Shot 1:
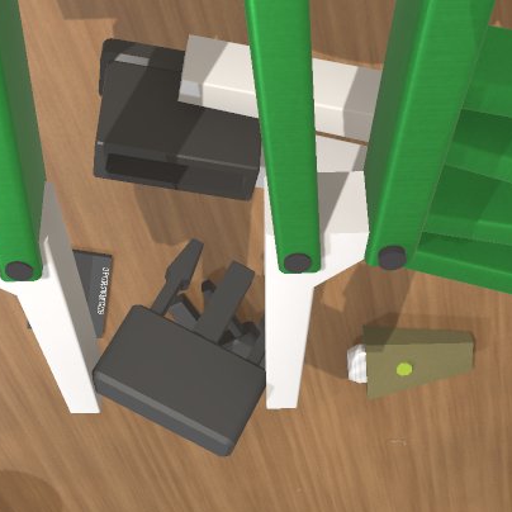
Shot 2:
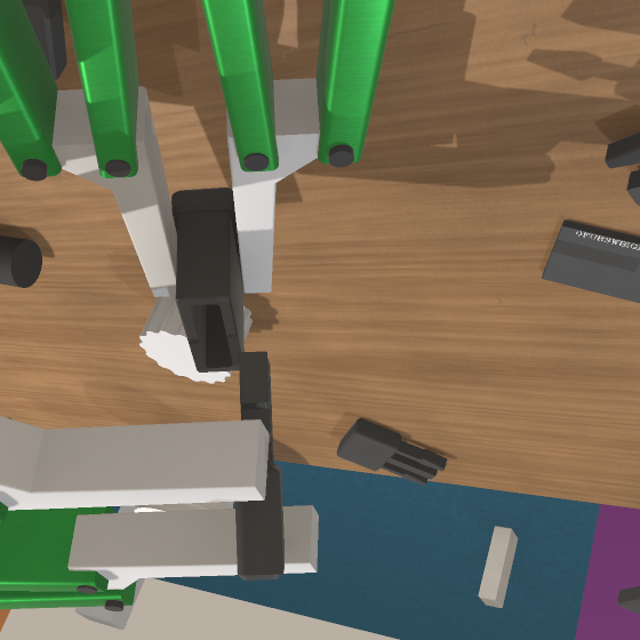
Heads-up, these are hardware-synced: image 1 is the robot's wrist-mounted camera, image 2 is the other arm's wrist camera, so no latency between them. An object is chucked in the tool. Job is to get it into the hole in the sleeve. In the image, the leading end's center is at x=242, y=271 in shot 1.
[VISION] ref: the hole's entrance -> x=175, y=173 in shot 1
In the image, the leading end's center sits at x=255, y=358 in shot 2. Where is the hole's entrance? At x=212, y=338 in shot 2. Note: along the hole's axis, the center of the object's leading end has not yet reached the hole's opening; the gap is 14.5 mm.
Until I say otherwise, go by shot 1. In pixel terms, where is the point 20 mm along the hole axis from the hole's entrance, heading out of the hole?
x=166, y=252

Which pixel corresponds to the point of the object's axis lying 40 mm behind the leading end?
x=160, y=416

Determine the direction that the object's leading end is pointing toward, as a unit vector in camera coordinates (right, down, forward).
[0.42, -0.81, 0.42]

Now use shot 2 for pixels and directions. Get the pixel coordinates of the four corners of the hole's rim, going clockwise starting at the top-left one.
x=188, y=305, x=219, y=303, x=233, y=367, x=206, y=368

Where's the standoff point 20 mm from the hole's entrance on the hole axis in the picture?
x=212, y=421

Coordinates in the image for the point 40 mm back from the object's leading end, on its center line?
x=263, y=566

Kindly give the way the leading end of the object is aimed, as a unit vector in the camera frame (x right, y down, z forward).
[-0.04, -0.99, 0.12]

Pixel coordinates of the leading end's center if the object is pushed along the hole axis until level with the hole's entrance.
x=254, y=295

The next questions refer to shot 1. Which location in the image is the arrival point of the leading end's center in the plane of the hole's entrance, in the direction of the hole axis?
x=246, y=216

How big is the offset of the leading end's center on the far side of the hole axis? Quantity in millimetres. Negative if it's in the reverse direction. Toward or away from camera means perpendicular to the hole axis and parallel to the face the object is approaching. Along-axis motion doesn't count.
12

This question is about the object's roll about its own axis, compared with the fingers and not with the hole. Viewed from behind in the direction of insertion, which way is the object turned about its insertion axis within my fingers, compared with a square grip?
Clockwise

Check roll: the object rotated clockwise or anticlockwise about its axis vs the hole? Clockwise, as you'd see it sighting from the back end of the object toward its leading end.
clockwise

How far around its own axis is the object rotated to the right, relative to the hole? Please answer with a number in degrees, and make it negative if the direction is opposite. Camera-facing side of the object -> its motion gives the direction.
2

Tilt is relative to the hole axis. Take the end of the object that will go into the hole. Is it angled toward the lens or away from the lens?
Away from the lens

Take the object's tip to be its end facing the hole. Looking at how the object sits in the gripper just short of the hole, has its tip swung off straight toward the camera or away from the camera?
Its tip has swung 3° away from the camera.

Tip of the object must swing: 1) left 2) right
1

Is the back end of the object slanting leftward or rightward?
It slants leftward.

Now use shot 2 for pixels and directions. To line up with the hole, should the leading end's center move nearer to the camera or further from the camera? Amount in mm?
further, 18 mm

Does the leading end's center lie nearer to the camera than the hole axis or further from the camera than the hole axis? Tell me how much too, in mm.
nearer, 18 mm
